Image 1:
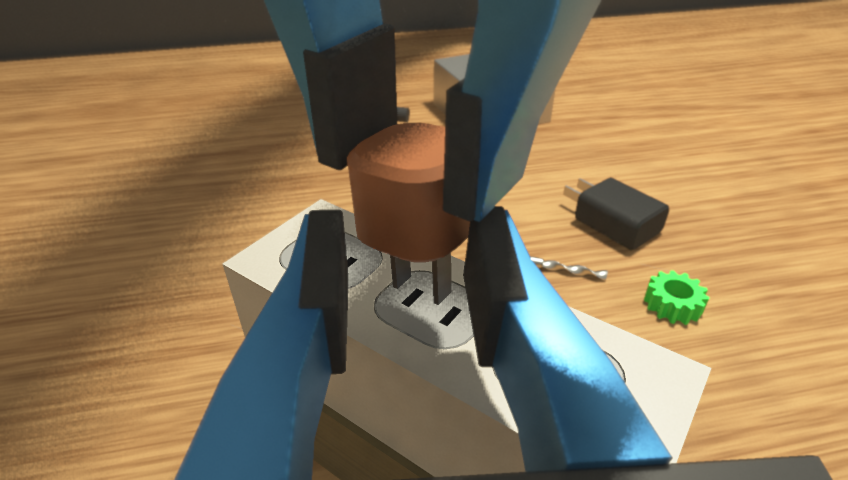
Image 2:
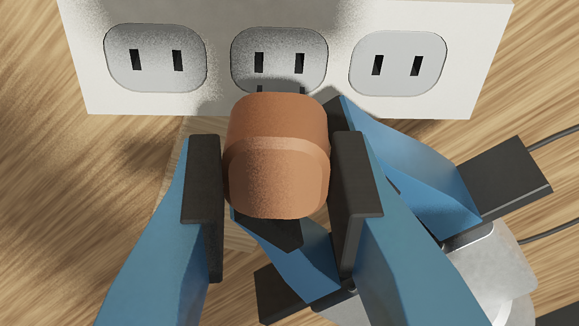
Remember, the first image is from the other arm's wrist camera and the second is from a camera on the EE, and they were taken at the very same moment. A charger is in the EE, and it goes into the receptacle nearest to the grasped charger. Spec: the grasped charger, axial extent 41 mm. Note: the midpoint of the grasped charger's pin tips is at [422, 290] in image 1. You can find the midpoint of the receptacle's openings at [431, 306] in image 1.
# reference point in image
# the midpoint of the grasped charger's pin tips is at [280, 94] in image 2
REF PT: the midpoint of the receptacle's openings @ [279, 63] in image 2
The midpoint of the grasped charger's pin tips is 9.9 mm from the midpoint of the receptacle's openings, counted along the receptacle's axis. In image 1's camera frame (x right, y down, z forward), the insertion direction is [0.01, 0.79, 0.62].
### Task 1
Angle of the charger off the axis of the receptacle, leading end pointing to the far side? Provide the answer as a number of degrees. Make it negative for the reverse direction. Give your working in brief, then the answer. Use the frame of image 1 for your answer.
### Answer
If it were straight, the charger would be seen about 47° from end-on
It's seen about 52° from end-on
Its tail end leans 52 - 47 = 5° to the far side, so its leading end points to the near side
Answer: -5
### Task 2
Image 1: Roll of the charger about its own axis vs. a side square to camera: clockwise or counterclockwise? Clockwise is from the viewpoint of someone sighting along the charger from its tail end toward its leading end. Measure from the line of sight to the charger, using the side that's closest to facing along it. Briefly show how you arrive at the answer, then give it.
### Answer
Across its leading end, its midline runs from [400, 282] to [445, 299]
Square to the camera, that would run from [394, 292] to [449, 289]
So it's rolled about 36° clockwise
Answer: Clockwise
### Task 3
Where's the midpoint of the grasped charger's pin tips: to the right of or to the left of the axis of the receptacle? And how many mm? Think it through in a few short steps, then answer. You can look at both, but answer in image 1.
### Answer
Leading end at [422, 290], receptacle at [431, 306]
Gap along the axis ≈ 9.9 mm
Pushed straight in, it lands at [422, 317]
Its miss has a component of 8.9 px left
Scale that way ≈ 3.65 px/mm
Offset = 8.9 / 3.65 = 2.4 mm
Answer: Left, 2.4 mm
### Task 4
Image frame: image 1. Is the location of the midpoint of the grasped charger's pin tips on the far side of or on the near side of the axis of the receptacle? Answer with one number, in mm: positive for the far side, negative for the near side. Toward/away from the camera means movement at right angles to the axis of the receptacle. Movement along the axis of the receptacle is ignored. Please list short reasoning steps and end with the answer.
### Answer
Image 1: leading end at [422, 290], receptacle at [431, 306]
Image 2: leading end at [280, 94], receptacle at [279, 63]
Let g be the gap along the axis, d the offset away from image 1's camera, and s the offset to the right in image 1
s ≈ -2.5 mm
In image 1 it looks 4.1 mm out along the axis: 0.71 g + 0.71 d + 0.01 s = 4.1
In image 2 it looks 9.3 mm out along the axis: 0.54 g - 0.74 d - 0.41 s = 9.3
Solving: g = 9.8 mm, d = -4.0 mm
Answer: -4.0
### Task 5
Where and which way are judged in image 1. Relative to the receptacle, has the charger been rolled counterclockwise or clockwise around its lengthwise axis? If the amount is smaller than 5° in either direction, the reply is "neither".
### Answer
neither
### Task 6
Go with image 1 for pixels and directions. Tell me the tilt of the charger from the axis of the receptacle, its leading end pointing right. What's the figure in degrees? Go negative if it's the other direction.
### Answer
2
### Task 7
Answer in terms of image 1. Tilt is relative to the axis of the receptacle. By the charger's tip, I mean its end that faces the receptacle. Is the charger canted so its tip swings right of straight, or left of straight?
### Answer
Right
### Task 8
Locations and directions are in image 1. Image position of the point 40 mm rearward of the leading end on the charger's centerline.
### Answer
[414, 147]
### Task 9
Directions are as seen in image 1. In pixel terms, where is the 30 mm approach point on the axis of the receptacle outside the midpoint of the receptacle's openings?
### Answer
[431, 218]
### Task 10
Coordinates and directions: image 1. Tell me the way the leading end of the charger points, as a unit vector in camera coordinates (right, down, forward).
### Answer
[0.04, 0.84, 0.55]
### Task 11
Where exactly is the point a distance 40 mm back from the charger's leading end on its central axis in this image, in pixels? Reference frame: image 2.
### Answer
[275, 183]
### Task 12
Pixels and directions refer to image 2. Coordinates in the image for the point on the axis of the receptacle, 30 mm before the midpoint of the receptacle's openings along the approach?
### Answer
[283, 123]
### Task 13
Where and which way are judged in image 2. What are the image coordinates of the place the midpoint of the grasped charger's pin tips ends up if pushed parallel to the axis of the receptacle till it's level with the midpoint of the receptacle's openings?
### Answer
[279, 75]
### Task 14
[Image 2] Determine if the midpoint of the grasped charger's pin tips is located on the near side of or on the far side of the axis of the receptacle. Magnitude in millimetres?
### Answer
Far side, 4.7 mm
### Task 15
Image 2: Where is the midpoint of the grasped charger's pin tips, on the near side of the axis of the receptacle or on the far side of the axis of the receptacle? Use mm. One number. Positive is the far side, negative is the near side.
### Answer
4.7
